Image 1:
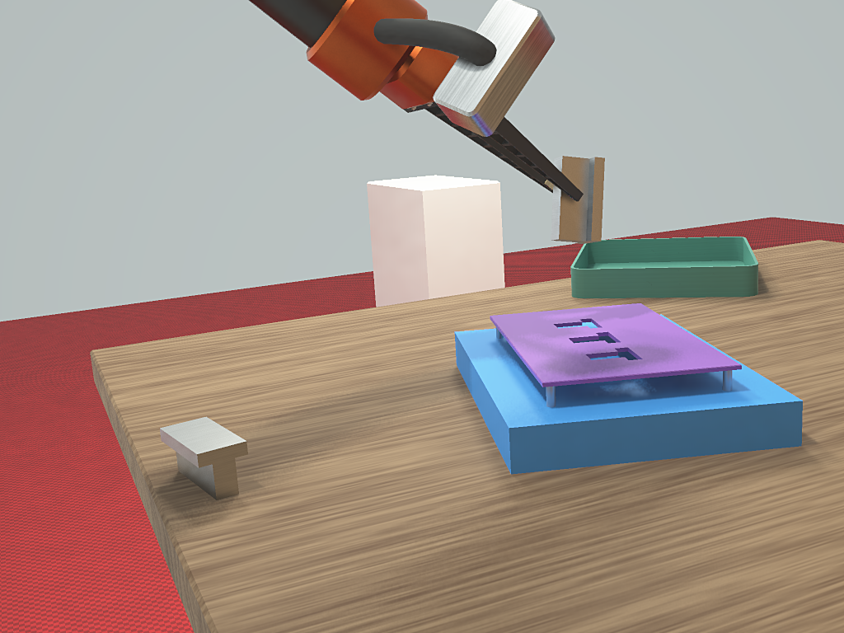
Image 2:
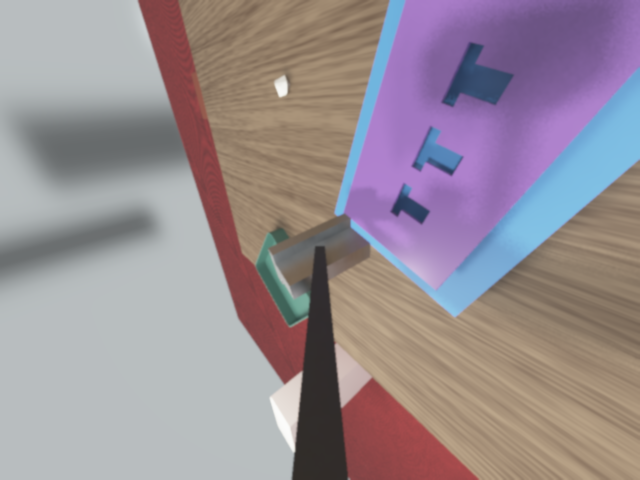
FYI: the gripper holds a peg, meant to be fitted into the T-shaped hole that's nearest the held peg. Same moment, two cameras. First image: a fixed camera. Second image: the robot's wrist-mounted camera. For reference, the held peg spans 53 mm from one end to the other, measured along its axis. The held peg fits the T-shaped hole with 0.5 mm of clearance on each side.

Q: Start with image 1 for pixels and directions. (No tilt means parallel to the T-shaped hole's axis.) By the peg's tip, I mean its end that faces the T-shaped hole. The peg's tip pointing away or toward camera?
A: toward

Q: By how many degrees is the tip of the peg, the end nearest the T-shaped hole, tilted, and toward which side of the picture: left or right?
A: 4° to the left

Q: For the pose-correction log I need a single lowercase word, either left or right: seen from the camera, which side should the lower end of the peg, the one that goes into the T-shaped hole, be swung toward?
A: right

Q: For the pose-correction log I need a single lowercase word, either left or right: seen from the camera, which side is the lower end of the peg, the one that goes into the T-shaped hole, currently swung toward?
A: left

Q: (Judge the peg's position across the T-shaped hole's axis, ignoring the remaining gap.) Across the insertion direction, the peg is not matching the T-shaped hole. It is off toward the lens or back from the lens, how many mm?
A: Back from the lens, 7.3 mm.
